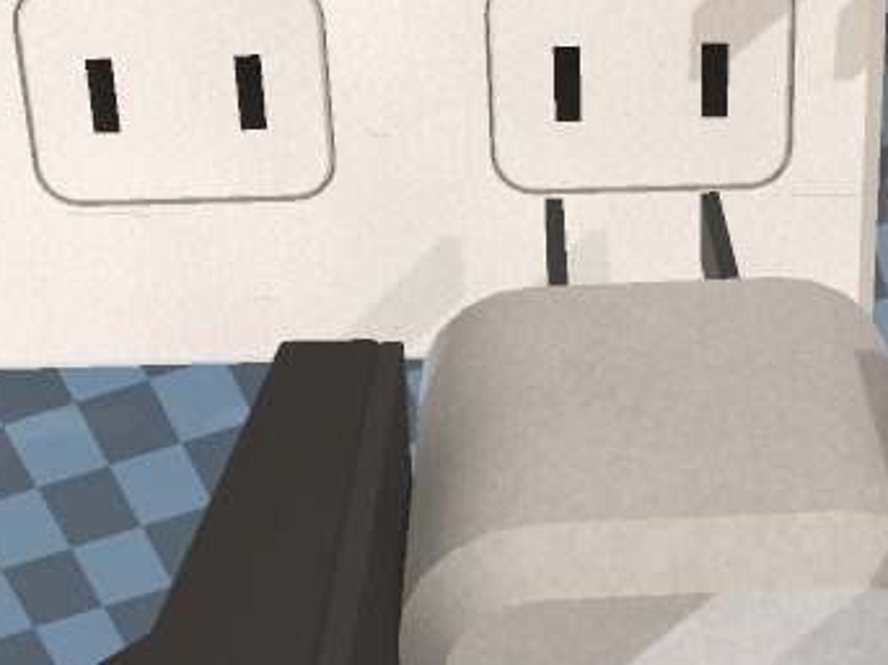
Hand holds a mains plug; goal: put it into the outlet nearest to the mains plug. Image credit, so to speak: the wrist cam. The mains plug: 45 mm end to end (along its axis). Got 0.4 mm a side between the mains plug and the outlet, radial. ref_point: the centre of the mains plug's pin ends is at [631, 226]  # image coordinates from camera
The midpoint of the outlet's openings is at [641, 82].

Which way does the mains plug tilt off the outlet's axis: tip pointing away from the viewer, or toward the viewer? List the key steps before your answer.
Tip at [631, 226]
30 mm back along its center line: [667, 487]
If it were straight, that would be at [656, 476]
The difference has a component of 12.1 px away from the viewer
At about 13.09 px/mm, that's 12.1 / 13.09 = 0.9 mm
Its tail end leans asin(0.9 / 30) = 2° that way, so its tip points toward the viewer
So: toward
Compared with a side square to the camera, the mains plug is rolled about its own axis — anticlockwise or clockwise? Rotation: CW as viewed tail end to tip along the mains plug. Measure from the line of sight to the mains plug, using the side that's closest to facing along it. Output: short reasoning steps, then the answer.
Across its tip, its midline runs from [545, 229] to [717, 222]
Square to the camera, that would run from [546, 237] to [717, 214]
So it's rolled about 6° clockwise
So: clockwise
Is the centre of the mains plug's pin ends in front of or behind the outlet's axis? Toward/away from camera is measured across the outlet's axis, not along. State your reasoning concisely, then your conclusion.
Tip at [631, 226], outlet at [641, 82]
Gap along the axis ≈ 8.7 mm
Pushed straight in, it lands at [626, 173]
Its miss has a component of 89.1 px away from the viewer
Scale that way ≈ 10.35 px/mm
Offset = 89.1 / 10.35 = 8.6 mm
So: behind
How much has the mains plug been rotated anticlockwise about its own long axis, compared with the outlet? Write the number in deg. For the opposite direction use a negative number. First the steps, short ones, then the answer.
Across its tip, its midline runs from [545, 229] to [717, 222]
Matched to the outlet, that would run from [545, 229] to [717, 222]
So it's rolled about 0°
So: 0
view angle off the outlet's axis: 26°
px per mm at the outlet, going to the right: 11.6
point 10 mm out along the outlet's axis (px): [648, 137]
